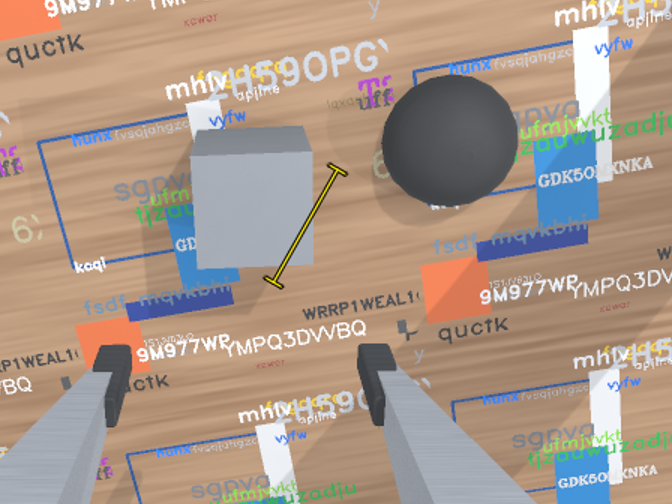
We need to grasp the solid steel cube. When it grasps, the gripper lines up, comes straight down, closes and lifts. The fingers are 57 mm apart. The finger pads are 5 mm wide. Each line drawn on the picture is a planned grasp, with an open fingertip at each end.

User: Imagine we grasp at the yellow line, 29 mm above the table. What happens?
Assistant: It slips out as the fingers close.
